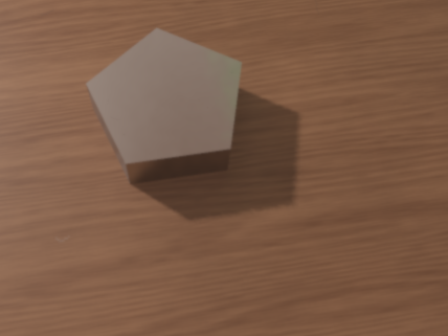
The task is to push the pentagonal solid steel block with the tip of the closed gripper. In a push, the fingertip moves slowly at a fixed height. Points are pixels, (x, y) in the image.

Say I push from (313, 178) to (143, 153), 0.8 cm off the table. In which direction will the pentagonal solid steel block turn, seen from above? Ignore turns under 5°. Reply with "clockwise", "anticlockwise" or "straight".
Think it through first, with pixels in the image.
In the image, it goes mostly left.
The center of mass is at (168, 106).
The push's line passes below the center of mass.
Pushing left, below the center of mass, turns it clockwise.
Answer: clockwise
